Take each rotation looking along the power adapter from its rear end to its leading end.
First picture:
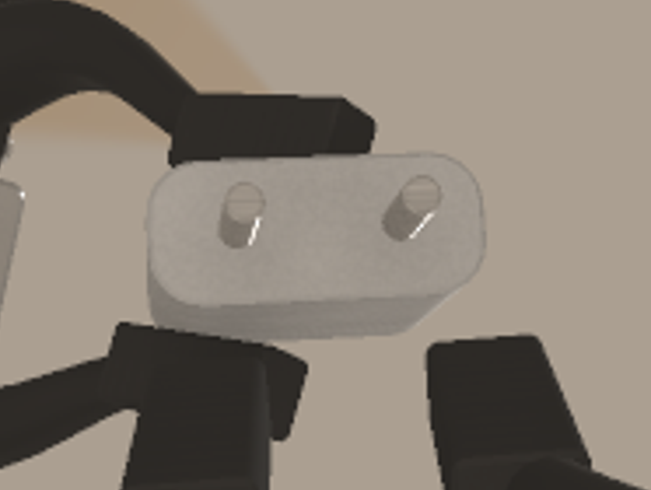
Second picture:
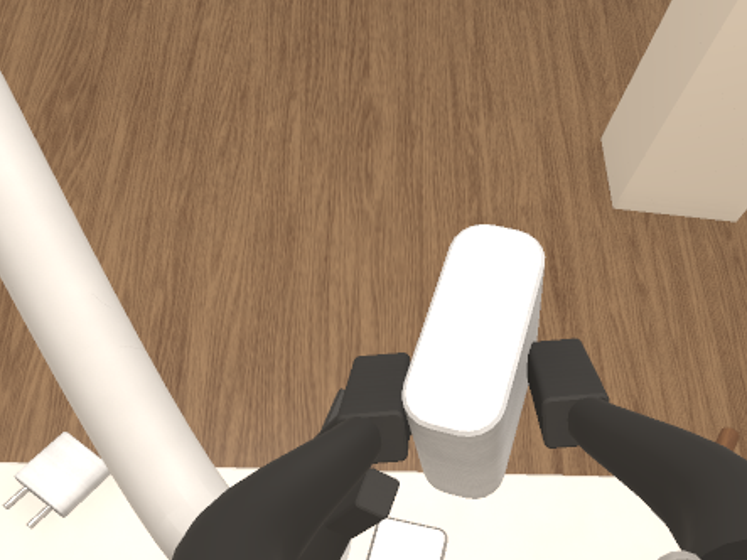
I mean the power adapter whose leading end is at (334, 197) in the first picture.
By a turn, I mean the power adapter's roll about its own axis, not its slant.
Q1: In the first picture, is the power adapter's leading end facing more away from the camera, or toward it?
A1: toward
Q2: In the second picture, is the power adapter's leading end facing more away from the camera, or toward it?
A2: away
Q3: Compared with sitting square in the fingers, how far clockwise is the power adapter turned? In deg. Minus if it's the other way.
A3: 19.7
